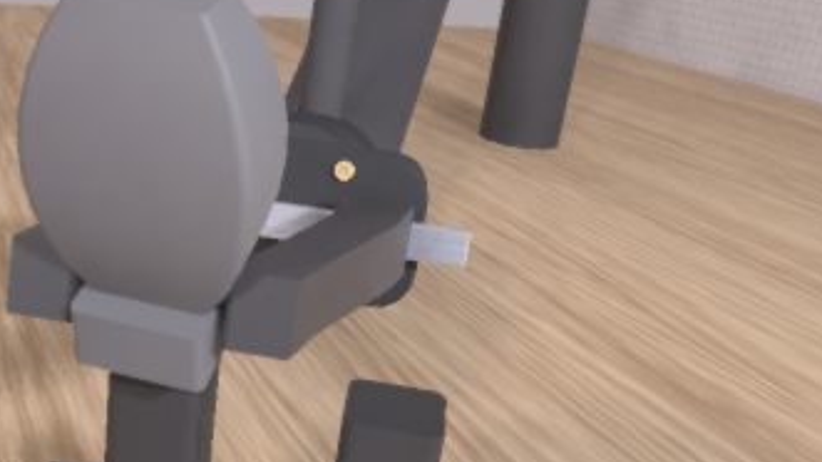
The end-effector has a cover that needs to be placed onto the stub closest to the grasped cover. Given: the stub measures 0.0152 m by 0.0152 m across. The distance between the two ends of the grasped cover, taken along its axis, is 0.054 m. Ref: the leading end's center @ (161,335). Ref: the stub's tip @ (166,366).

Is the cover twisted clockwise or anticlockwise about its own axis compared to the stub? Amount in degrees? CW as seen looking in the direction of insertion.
Clockwise, 6 deg

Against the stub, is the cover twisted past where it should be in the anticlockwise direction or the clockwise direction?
clockwise

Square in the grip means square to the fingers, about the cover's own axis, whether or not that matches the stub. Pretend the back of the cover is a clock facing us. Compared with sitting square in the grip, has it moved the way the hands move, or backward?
It has moved the way the hands move, 6°.

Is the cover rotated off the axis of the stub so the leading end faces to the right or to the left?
Right

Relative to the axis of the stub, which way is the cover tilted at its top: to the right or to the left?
Left

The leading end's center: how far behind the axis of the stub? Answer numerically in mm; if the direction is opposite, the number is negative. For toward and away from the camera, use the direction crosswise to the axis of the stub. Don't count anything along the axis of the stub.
-4.6

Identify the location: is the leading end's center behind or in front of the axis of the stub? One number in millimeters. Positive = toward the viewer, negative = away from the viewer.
4.6

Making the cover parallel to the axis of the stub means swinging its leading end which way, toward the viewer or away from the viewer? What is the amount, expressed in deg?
Toward, 17 deg
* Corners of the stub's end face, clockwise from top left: (133,339), (223,354), (202,397), (104,379)
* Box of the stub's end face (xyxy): [104, 339, 223, 397]
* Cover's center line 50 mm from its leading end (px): (150,18)
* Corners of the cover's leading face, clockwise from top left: (126,281), (245,308), (202,395), (72,363)
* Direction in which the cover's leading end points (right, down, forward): [-0.02, 0.76, 0.65]
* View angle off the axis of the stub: 63 deg
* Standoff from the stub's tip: 7.6 mm
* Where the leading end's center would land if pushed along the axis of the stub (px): (158,380)
